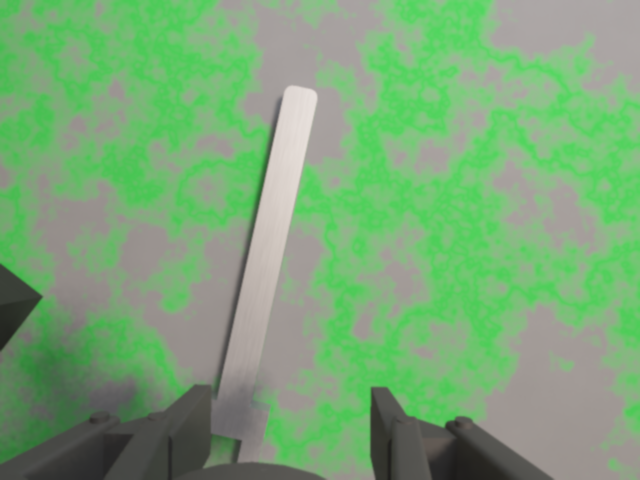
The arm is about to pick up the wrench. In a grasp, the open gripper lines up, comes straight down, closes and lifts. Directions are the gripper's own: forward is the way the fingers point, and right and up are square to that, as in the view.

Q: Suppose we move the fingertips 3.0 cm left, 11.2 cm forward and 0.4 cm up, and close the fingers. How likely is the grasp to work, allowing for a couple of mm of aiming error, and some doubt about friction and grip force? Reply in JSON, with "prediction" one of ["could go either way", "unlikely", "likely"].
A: {"prediction": "could go either way"}
